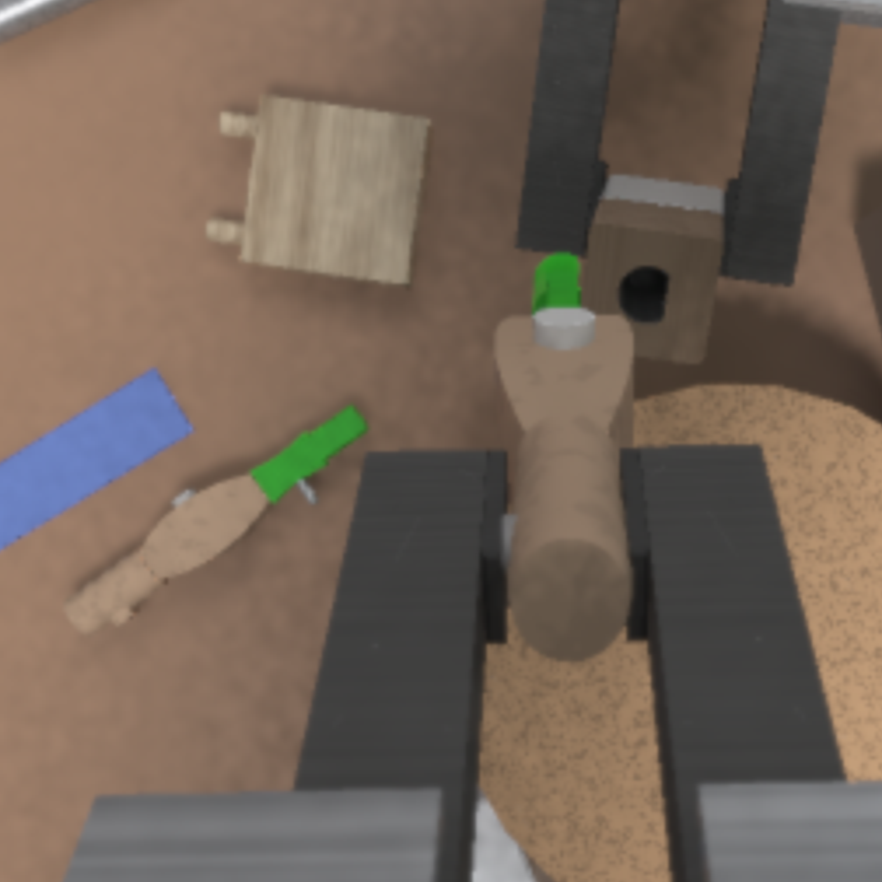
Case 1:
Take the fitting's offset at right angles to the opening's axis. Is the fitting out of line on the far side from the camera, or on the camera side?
On the camera side, 3.0 mm.
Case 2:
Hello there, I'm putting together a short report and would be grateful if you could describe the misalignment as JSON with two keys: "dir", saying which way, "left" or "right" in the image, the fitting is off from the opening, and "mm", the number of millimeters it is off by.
{"dir": "left", "mm": 12.5}
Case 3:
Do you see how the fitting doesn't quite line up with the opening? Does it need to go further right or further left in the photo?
It needs to go further right.
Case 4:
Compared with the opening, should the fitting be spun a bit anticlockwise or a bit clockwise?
clockwise
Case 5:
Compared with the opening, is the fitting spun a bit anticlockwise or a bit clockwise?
anticlockwise
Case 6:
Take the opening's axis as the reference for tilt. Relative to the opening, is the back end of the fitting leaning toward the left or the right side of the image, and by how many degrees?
Toward the right side, 6.4 degrees
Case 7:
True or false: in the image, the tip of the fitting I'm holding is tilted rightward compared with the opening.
False
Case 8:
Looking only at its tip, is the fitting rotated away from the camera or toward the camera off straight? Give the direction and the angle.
Away from the camera, 4.4°
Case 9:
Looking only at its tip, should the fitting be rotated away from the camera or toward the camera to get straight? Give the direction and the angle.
Toward the camera, 4.4°
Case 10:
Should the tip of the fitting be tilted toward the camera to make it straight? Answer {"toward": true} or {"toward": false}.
{"toward": true}
